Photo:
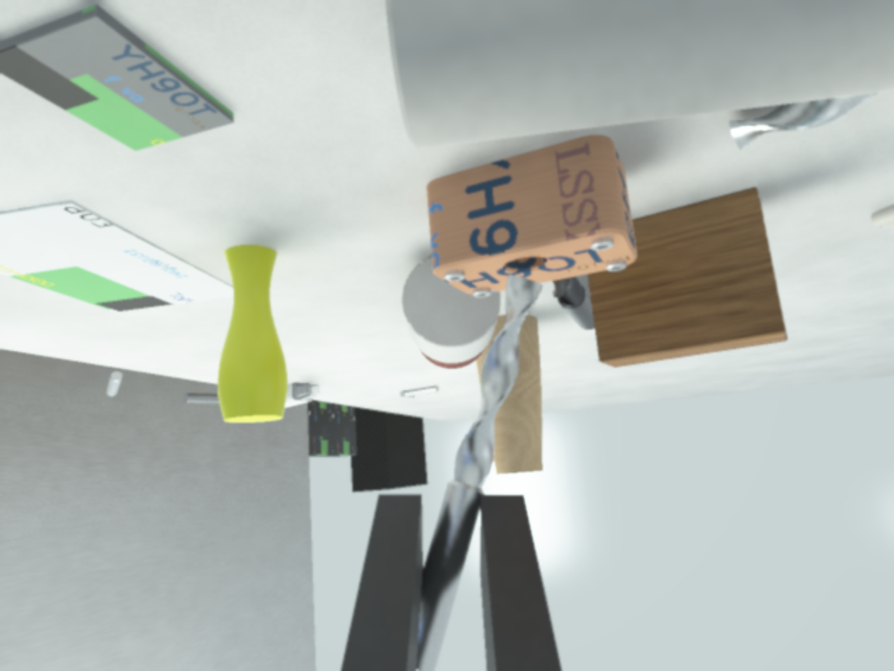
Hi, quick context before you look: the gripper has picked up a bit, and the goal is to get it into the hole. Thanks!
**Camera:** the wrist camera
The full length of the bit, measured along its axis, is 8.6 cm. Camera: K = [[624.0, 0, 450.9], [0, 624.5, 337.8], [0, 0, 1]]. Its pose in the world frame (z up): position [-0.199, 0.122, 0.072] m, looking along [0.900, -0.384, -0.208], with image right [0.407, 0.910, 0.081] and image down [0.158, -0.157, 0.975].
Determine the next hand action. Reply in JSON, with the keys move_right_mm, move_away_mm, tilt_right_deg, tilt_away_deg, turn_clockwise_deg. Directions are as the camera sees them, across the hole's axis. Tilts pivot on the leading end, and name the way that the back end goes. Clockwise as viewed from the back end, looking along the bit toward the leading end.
{"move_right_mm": 0.7, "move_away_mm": 9.5, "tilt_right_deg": 21, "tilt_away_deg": 0, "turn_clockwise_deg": 0}

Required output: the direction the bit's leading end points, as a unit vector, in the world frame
[0.10, 0.35, -0.93]

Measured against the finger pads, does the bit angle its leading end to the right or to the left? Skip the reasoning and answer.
right

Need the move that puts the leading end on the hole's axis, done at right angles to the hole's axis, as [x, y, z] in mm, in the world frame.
[9.3, -1.9, 0.0]

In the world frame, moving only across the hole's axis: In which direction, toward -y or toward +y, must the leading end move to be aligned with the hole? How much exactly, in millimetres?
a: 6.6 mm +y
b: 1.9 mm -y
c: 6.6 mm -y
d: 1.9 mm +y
b

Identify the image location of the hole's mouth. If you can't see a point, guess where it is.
(526, 264)

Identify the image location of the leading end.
(525, 280)

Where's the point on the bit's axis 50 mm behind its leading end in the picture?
(464, 494)

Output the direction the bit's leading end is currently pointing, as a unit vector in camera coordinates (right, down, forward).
[0.28, -0.95, 0.15]

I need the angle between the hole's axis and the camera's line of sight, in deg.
72°

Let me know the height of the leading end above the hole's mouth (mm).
6.8 mm

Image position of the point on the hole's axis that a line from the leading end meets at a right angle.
(529, 291)

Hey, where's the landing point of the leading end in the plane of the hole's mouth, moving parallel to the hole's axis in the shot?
(522, 252)

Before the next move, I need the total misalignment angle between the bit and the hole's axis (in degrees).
21°
